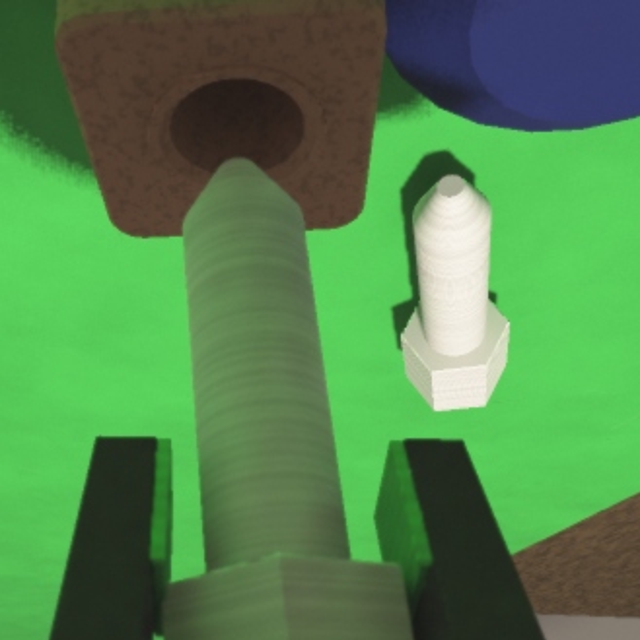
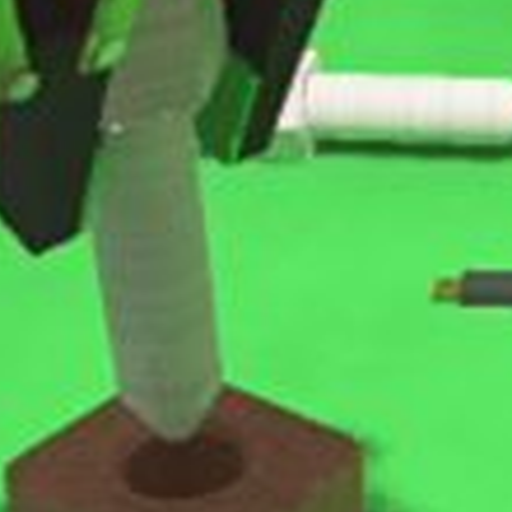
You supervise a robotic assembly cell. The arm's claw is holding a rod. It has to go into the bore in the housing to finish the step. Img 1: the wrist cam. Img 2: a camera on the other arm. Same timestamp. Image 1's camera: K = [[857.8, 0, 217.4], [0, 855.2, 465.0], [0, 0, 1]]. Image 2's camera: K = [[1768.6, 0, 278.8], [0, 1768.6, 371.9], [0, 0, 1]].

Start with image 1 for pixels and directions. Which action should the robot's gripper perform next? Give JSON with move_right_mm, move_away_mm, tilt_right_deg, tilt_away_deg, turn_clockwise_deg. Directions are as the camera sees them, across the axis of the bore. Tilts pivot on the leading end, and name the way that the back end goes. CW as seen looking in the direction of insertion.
{"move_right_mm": 0.0, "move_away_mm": -0.9, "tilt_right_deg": -4, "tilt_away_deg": 4, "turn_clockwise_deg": 0}
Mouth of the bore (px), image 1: [237, 139]
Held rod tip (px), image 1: [237, 172]
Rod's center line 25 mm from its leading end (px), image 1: [249, 295]
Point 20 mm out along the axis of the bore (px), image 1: [238, 238]
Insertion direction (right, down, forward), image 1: [0.00, -0.94, 0.35]
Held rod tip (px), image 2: [177, 428]
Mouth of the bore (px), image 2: [183, 458]
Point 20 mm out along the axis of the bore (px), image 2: [172, 367]
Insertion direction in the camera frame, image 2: [0.07, 0.84, 0.53]
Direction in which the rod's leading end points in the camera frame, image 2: [0.08, 0.79, 0.61]
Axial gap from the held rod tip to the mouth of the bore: 6.2 mm
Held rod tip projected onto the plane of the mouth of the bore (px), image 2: [180, 456]
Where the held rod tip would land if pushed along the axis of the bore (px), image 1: [236, 142]
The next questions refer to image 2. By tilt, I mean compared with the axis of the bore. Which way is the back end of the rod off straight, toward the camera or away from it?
Toward the camera, by 5°.
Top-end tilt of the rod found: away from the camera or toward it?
The top end is tilted 5° toward the camera.
